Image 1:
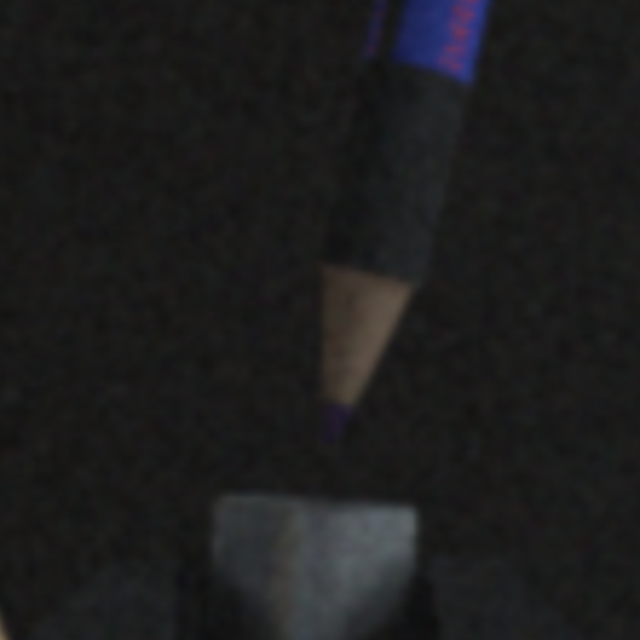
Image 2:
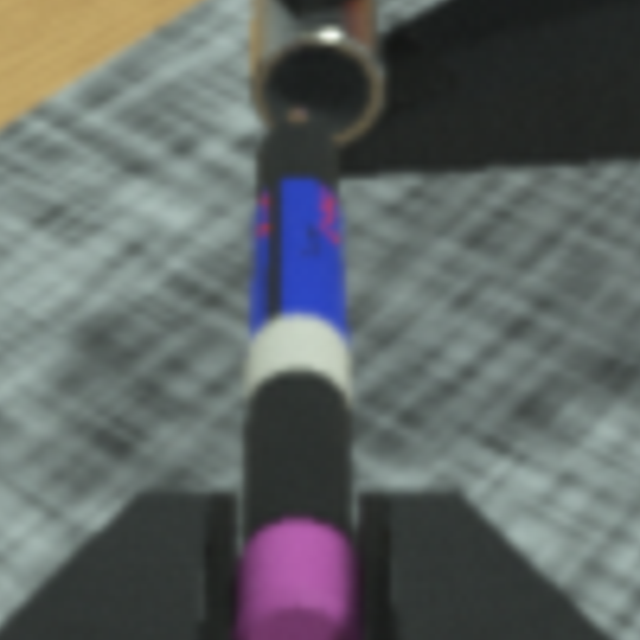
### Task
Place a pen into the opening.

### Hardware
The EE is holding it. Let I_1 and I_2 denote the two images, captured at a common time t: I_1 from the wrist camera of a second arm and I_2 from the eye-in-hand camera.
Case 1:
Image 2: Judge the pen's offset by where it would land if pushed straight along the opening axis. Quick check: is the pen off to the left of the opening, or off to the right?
It's off to the left.

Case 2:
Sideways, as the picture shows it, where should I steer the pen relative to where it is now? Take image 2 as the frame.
Further right

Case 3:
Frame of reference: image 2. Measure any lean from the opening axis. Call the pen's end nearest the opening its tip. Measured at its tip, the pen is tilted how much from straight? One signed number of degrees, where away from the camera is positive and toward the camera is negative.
+9.9°

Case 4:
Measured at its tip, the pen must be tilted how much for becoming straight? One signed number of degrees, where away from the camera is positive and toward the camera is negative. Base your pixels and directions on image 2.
-9.9°

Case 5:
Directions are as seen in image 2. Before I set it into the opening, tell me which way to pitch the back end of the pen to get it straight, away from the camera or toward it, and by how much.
Away from the camera by 9.9°
